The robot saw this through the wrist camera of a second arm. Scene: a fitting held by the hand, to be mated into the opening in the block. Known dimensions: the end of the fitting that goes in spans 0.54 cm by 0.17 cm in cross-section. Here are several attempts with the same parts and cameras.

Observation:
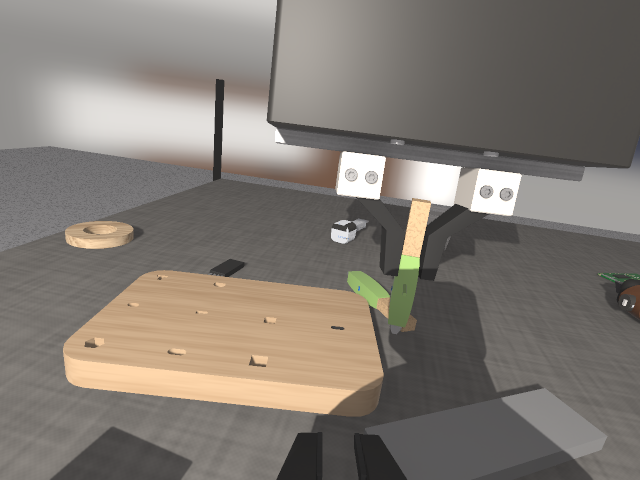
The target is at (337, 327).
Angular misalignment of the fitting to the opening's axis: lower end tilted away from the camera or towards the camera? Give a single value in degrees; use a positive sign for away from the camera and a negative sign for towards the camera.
1
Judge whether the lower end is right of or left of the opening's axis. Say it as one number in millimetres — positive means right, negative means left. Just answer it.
26
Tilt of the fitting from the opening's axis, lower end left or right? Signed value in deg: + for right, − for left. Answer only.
0
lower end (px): (394, 333)

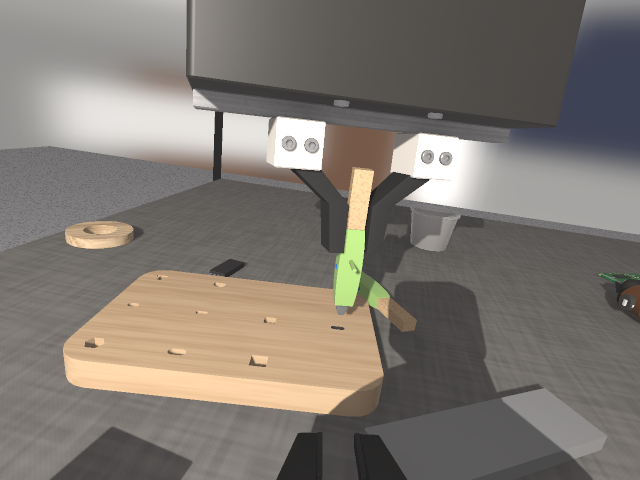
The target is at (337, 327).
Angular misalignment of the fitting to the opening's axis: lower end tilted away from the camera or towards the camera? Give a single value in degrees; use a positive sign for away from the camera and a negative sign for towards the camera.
0
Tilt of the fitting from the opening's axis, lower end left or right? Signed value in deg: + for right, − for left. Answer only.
0
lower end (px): (340, 314)

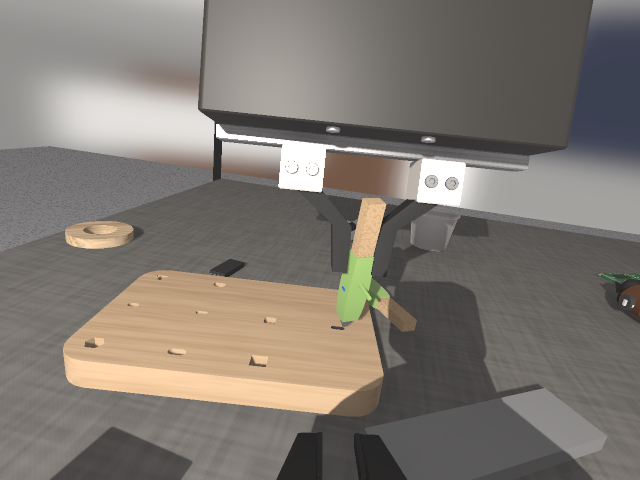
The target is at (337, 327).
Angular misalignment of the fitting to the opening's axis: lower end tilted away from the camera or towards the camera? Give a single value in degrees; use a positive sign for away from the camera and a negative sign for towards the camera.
11
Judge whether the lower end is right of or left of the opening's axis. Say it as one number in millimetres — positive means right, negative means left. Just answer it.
3
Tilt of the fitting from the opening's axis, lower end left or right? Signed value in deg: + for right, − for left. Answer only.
-3
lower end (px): (344, 326)

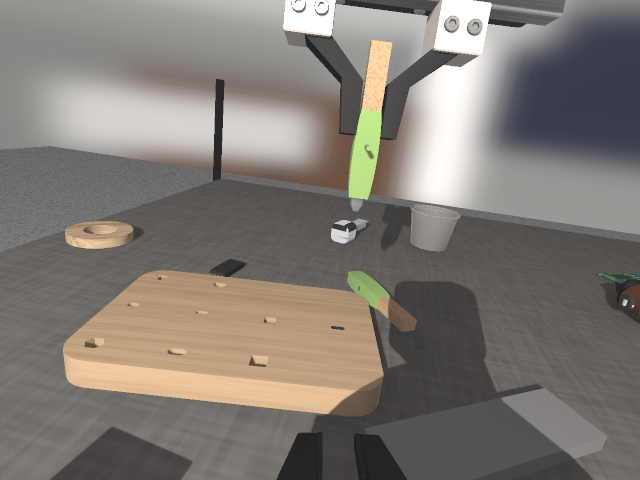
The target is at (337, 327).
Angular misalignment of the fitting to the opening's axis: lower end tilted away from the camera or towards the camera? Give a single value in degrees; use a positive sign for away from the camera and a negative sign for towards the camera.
0
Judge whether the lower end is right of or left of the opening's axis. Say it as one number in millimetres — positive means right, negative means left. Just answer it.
0
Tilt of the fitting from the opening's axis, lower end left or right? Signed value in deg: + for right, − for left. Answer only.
0
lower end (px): (355, 211)

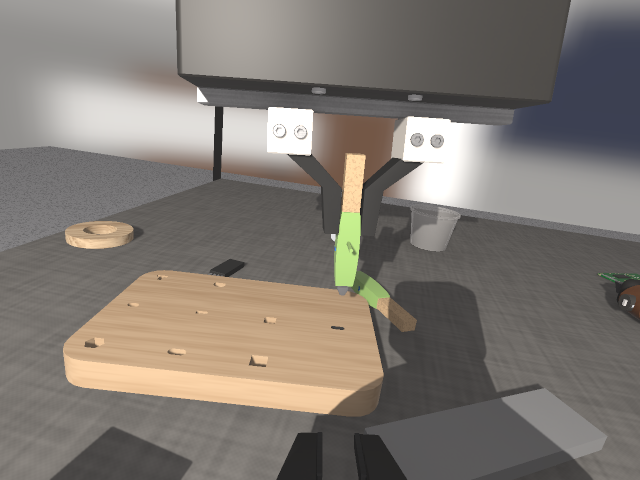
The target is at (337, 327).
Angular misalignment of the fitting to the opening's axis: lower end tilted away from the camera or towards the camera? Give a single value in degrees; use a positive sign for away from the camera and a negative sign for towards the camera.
1
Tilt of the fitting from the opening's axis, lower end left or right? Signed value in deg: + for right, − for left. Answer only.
3
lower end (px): (342, 294)

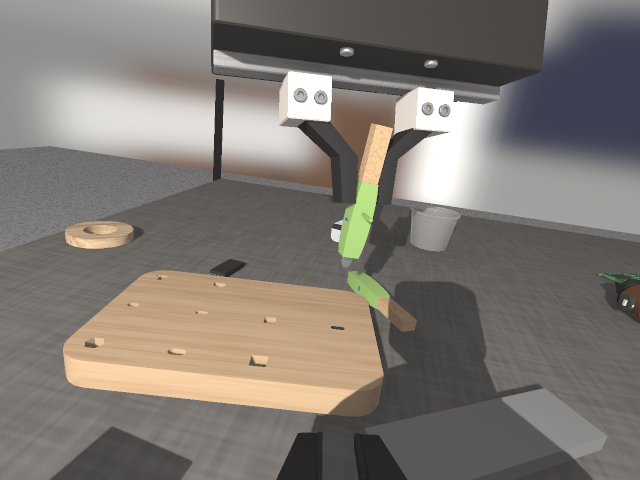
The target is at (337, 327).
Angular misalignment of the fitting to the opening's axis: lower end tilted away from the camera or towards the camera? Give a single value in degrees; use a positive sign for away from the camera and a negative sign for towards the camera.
-2
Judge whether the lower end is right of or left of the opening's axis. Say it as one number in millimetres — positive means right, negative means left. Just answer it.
-1
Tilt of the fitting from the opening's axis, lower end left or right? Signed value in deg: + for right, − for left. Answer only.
-6
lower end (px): (344, 267)
